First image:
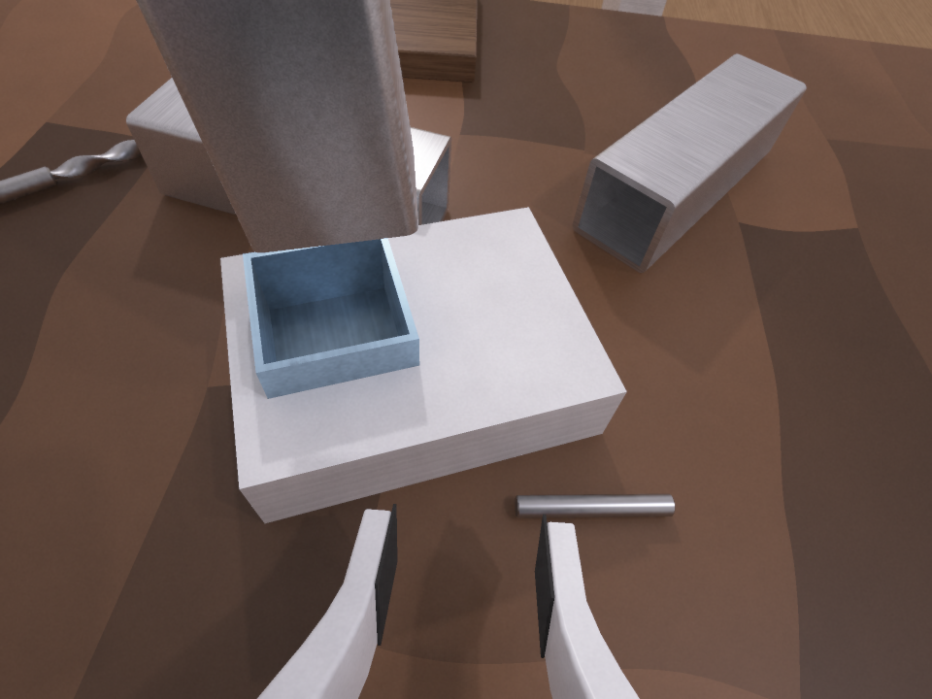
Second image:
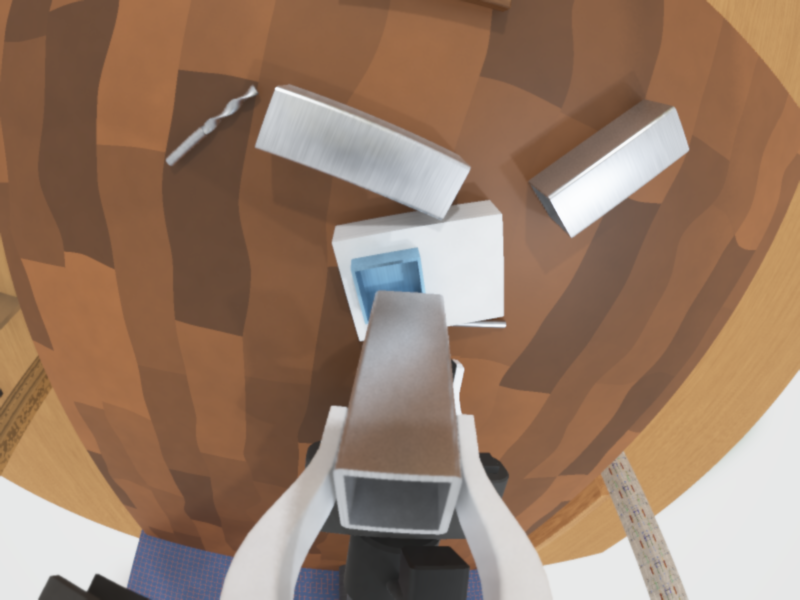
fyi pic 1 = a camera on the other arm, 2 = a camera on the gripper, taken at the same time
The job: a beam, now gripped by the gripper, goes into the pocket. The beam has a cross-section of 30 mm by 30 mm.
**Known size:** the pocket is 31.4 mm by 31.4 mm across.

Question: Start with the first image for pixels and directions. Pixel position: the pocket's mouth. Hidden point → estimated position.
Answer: [327, 294]
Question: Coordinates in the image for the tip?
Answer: [339, 195]
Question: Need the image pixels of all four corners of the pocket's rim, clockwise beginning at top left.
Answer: [250, 258], [380, 236], [409, 334], [263, 364]
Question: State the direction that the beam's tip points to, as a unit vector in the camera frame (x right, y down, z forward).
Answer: [0.08, 0.65, 0.76]
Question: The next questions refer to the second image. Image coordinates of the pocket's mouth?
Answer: [391, 292]
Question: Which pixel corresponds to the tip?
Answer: [408, 322]
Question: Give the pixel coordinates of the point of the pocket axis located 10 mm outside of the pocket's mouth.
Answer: [392, 303]
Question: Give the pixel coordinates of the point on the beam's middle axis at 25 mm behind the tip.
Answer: [405, 354]
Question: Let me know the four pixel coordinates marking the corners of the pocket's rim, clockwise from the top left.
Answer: [354, 271], [417, 260], [425, 311], [367, 321]
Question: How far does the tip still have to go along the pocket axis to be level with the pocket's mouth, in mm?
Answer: 27.5 mm
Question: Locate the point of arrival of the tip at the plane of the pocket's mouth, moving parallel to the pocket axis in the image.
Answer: [403, 289]
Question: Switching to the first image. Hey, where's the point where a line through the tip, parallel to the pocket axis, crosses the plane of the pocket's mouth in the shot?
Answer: [353, 288]
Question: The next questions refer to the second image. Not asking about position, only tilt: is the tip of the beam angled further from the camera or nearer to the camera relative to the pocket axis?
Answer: further
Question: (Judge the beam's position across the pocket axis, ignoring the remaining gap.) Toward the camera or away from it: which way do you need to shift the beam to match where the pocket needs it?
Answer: Away
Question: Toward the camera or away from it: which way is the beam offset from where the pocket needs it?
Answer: Toward
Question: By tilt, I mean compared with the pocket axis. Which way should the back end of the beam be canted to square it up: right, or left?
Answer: It should be canted right.
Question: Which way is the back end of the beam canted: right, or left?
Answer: It's canted left.
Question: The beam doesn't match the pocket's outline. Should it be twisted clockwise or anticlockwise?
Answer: anticlockwise
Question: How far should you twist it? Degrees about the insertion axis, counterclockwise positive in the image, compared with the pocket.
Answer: +12
